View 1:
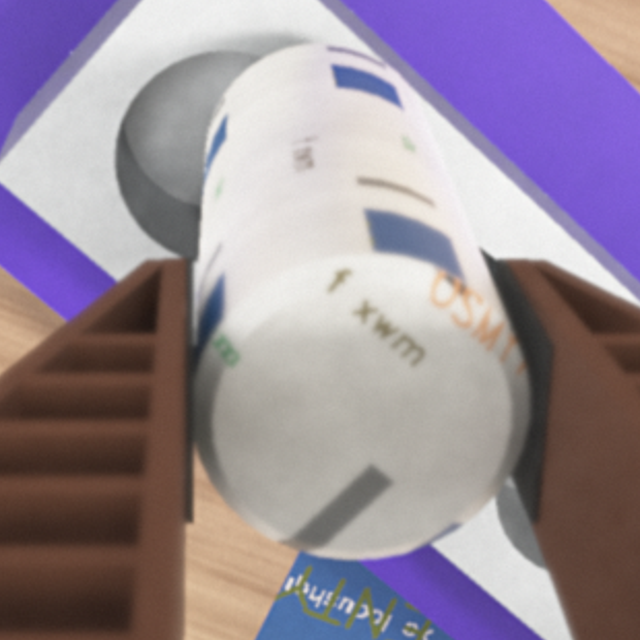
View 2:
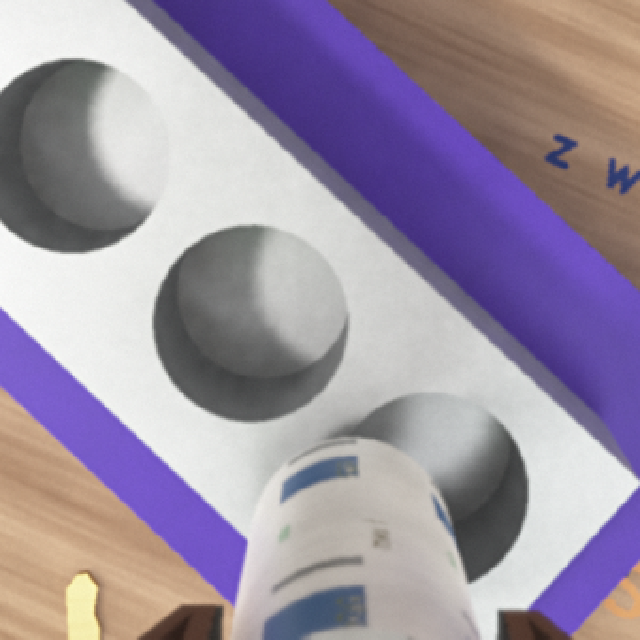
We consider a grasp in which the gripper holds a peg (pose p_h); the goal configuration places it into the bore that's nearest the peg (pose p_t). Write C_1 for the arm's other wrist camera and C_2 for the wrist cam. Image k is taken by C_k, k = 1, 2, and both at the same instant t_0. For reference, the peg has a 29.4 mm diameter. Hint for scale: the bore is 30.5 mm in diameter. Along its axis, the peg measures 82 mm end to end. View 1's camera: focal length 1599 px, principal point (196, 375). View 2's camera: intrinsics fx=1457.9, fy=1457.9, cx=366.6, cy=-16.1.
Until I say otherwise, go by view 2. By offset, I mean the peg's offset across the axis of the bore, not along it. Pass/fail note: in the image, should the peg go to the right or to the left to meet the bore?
To the right
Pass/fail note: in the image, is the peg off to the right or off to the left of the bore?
Off to the left
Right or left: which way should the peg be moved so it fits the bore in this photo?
right
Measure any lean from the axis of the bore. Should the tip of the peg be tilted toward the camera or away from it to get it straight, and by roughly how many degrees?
Toward the camera, 2.4°
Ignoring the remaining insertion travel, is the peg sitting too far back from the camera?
Yes.
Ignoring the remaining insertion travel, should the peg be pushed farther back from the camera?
No.
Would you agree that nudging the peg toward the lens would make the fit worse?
No
